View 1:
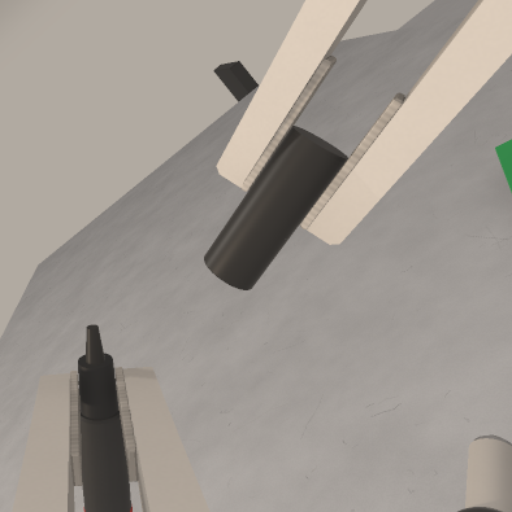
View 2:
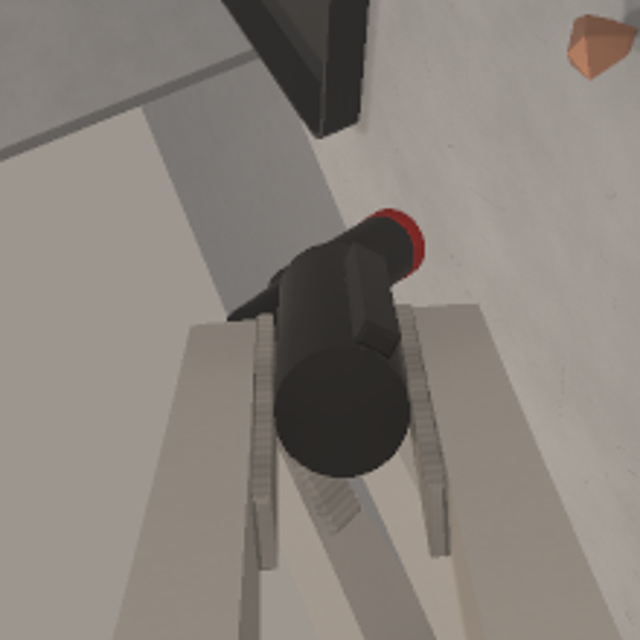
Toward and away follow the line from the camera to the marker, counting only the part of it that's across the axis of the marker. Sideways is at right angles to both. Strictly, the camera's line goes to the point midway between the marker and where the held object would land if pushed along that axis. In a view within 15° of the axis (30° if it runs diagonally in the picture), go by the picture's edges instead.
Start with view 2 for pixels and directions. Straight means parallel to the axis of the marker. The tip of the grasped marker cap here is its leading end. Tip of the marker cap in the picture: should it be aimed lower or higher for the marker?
lower

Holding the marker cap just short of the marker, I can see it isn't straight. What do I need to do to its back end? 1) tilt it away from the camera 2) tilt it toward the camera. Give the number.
1

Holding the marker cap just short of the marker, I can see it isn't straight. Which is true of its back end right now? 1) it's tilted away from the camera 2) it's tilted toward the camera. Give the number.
2

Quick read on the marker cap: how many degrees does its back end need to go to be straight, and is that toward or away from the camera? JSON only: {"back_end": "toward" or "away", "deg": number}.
{"back_end": "away", "deg": 30}

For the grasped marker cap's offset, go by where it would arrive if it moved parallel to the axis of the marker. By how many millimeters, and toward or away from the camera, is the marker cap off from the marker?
32.1 mm toward the camera.
